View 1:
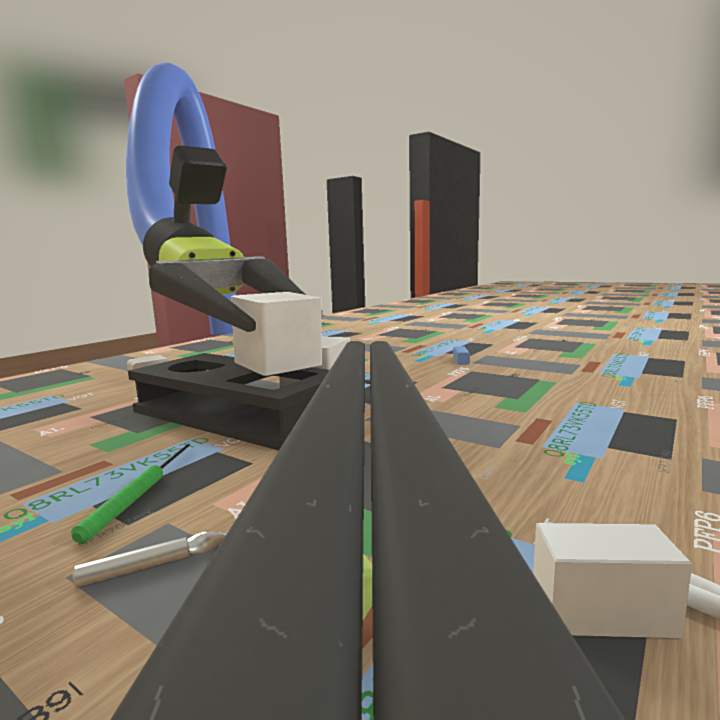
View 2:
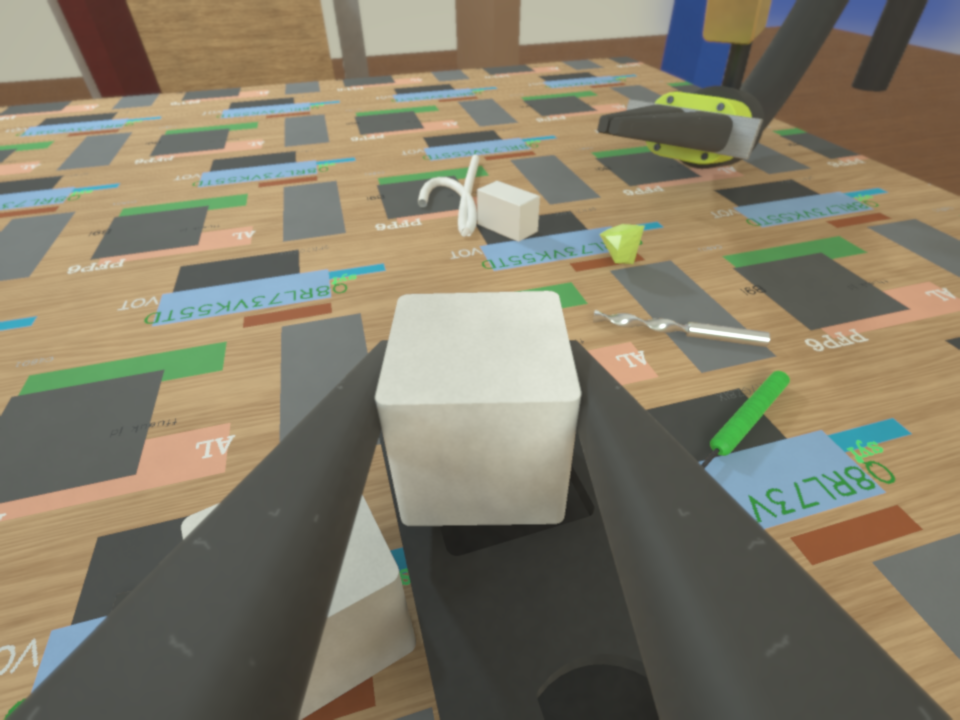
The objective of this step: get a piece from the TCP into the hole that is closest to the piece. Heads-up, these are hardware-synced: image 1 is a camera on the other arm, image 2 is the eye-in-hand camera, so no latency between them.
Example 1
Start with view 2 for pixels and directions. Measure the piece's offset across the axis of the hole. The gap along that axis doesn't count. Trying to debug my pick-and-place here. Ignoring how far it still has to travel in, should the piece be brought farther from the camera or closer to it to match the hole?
Farther

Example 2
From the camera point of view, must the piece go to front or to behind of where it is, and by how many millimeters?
To behind, 1.6 mm

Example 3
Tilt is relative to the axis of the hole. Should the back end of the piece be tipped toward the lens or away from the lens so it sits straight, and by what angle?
Toward the lens, 2°

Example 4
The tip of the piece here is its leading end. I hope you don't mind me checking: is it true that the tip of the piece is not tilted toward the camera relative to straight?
No

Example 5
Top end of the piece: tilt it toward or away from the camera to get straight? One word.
toward

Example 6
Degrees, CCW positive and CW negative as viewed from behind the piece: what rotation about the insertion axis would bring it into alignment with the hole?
17°

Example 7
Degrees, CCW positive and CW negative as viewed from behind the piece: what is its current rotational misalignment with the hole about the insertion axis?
-17°

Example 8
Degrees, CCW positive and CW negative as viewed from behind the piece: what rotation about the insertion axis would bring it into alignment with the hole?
17°

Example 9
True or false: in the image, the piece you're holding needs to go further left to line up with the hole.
False

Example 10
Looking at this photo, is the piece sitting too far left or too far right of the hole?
It's sitting too far left.

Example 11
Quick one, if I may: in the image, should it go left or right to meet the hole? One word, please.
right
